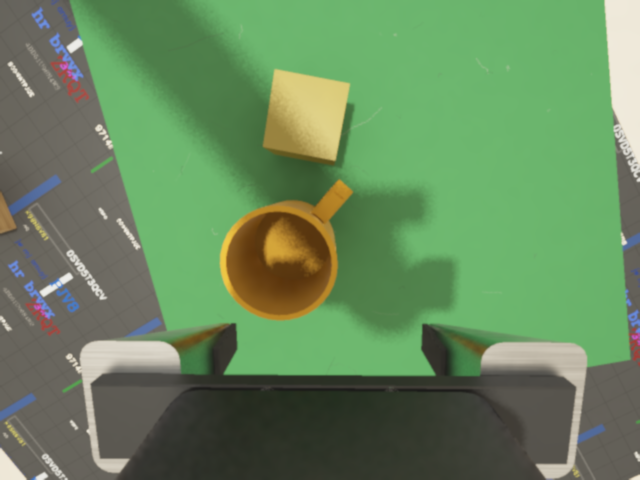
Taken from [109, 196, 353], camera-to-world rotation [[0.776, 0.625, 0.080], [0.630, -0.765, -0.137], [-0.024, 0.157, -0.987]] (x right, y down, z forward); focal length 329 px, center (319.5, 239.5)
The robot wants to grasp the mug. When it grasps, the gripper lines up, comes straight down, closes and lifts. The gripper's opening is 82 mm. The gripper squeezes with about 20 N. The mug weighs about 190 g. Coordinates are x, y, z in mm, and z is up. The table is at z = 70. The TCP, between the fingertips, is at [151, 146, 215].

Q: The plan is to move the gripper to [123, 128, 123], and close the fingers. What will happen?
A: It's held firmly, and lifts cleanly.

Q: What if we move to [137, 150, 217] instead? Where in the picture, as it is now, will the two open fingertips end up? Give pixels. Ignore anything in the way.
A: [217, 310] and [405, 310]

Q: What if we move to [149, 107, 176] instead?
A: [213, 352] and [354, 352]

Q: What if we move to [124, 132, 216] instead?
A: [171, 323] and [355, 323]

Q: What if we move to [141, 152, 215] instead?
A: [229, 312] and [415, 312]

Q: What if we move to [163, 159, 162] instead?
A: [291, 293] and [427, 293]

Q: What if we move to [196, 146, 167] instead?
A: [318, 345] and [455, 345]
